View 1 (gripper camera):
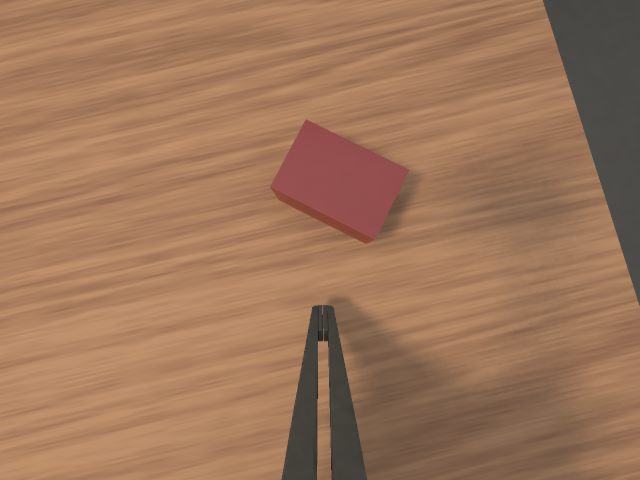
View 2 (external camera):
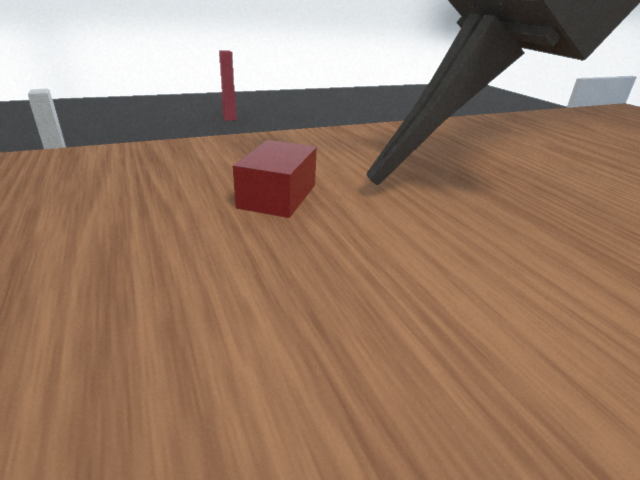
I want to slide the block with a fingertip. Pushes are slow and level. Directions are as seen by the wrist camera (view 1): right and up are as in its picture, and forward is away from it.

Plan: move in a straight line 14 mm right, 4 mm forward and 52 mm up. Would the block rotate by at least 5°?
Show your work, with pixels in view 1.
The push goes from [322, 310] to [349, 212].
In view 1, it goes mostly up.
The center of mass is at [338, 186].
The push's line passes right of the center of mass.
Pushing up, right of the center of mass, turns it counterclockwise.
Answer: Yes.

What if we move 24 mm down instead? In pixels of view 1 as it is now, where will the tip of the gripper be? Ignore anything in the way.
[322, 355]
